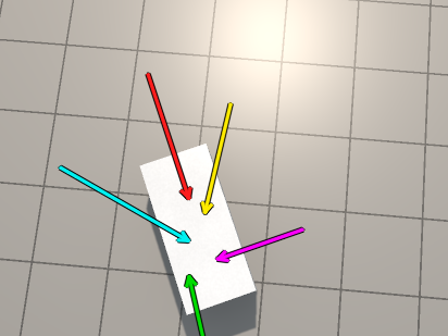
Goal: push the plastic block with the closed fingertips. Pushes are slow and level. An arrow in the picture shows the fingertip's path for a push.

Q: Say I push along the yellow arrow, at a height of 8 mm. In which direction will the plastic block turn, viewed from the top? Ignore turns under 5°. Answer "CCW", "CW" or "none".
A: CCW
